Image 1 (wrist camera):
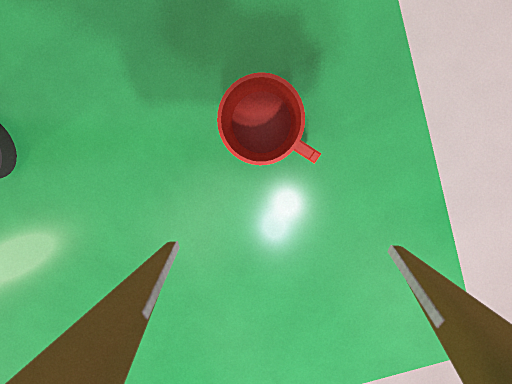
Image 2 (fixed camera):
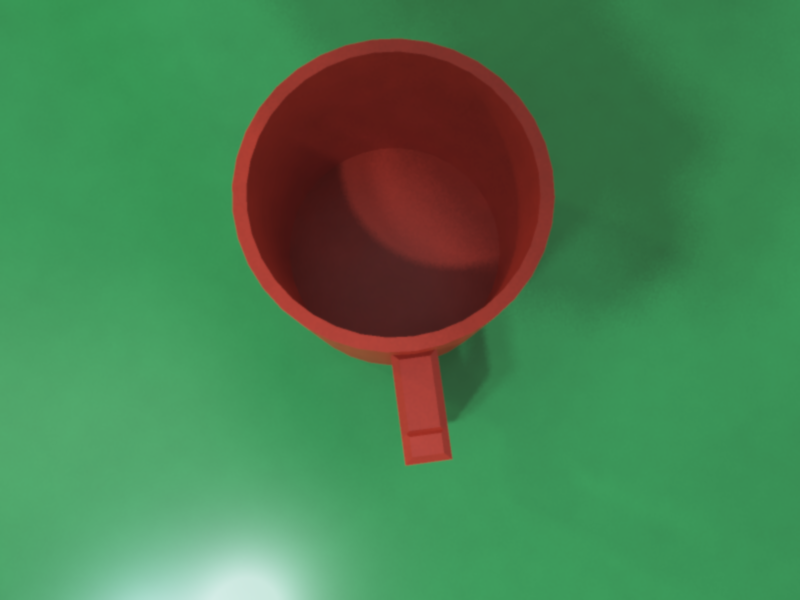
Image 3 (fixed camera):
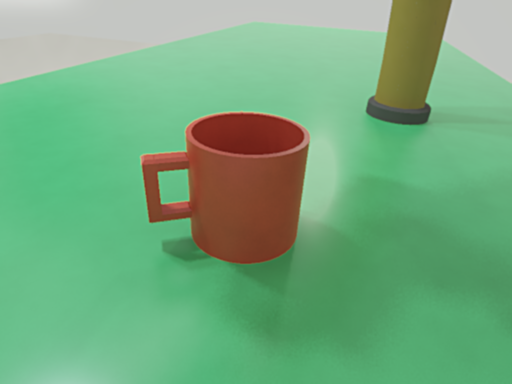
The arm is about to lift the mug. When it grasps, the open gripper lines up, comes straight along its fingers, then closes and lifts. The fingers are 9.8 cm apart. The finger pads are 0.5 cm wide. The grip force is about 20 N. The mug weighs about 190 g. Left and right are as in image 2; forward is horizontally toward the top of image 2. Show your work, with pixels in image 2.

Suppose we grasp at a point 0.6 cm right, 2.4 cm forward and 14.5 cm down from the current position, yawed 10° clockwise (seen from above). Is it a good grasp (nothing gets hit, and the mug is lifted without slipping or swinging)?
Open fingertips: [199, 151] and [362, 450]
Their height above the table: 4.4 cm
Way in: clear.
The fingers overlap it by 0.9 cm from their tips.
They only catch its edge, so the first finger pushes it aside.
Answer: No.
